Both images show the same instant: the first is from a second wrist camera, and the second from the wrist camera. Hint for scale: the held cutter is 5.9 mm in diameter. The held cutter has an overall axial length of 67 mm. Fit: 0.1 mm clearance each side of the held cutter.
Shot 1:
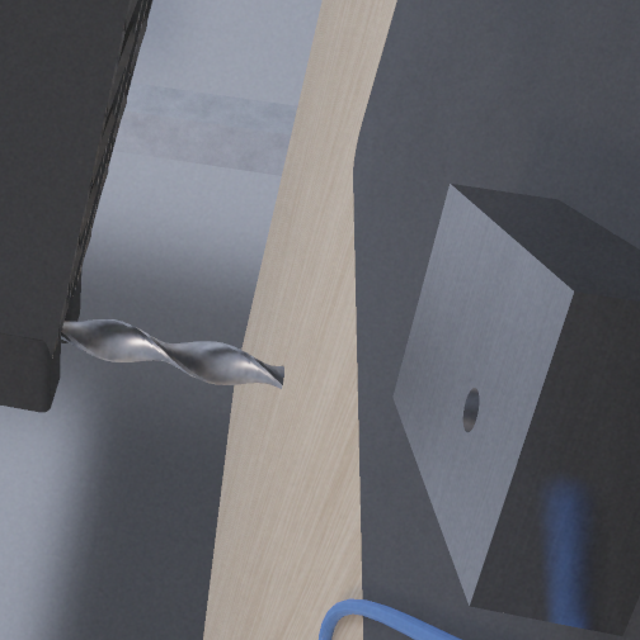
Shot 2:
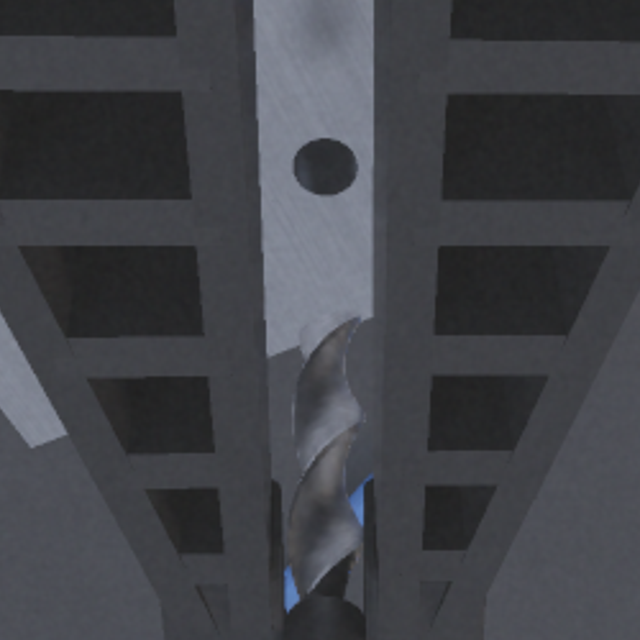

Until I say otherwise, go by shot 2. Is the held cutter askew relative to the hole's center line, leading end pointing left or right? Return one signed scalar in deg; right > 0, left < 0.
1

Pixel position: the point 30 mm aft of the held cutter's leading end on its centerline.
(326, 558)

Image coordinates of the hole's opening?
(325, 167)

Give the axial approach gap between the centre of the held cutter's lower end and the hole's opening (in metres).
0.0256 m

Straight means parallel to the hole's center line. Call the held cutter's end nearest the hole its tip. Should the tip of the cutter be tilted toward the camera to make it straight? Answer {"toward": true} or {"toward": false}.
{"toward": true}

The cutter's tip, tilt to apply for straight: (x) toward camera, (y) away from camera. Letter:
x

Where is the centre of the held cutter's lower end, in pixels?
(329, 327)

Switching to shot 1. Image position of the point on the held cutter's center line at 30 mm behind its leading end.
(72, 331)

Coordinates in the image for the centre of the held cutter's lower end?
(282, 377)

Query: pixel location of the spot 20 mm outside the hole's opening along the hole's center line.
(322, 384)

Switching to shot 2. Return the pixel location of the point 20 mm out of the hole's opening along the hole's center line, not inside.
(328, 289)

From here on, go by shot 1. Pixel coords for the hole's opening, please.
(471, 410)

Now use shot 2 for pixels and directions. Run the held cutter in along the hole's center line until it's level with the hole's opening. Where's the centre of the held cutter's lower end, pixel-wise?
(325, 167)

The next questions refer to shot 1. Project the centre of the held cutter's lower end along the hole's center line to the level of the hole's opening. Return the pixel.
(471, 410)

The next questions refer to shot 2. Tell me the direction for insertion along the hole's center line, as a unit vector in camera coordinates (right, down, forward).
[-0.07, -0.72, 0.69]

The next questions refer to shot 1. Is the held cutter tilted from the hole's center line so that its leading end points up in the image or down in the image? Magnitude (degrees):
Down, 2°

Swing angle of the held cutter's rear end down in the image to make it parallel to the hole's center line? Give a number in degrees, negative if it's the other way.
2
